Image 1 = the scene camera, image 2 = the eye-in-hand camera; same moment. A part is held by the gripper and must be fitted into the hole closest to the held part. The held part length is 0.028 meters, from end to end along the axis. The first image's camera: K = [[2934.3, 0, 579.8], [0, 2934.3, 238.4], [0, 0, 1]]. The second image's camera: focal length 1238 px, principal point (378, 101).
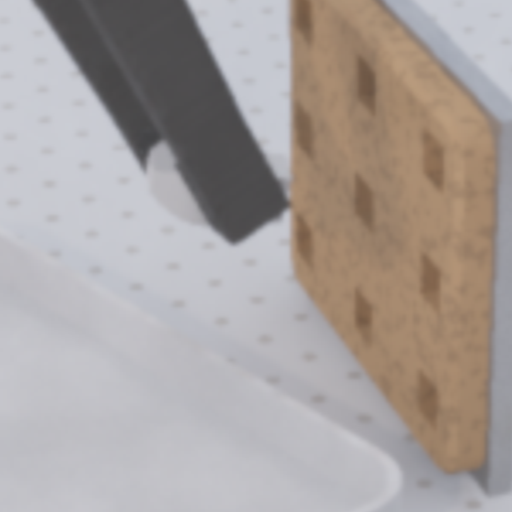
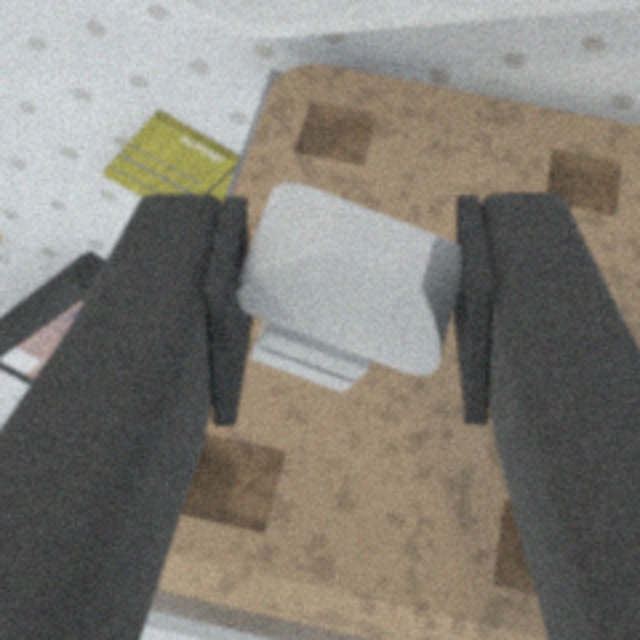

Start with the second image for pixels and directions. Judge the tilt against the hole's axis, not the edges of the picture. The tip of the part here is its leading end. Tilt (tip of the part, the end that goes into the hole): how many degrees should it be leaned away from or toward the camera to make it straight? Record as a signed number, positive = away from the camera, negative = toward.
-15°
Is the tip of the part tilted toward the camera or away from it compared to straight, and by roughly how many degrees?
Away from the camera, 15°
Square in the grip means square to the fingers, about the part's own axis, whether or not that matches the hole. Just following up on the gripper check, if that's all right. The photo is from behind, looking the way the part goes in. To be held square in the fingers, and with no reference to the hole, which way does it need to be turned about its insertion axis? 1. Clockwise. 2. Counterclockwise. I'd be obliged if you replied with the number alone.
2
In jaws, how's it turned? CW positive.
+17°
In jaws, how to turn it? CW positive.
-17°
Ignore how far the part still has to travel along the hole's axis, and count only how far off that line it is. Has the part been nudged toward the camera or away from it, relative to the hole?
Away from it
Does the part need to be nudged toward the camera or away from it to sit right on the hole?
Toward it
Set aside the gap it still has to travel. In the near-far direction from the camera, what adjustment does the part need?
Move it nearer the camera.
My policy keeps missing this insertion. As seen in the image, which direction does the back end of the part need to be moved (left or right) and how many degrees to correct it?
Left, 11 degrees
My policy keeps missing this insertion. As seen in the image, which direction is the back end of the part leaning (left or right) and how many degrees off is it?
Right, 11 degrees
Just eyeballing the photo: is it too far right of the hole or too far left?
It's too far right.
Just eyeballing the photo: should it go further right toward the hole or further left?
It should go further left.
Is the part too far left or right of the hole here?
right
